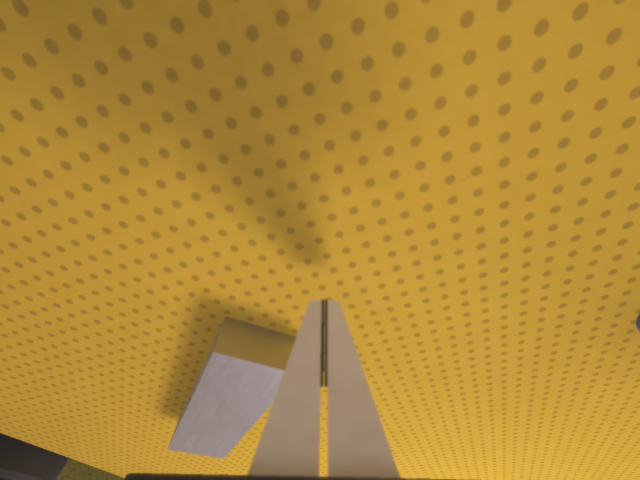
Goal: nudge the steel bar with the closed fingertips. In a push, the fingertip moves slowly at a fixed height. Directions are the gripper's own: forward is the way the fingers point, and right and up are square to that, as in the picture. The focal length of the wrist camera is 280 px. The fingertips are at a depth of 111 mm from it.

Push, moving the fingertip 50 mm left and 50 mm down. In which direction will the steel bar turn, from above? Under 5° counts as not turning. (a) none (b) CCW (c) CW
b
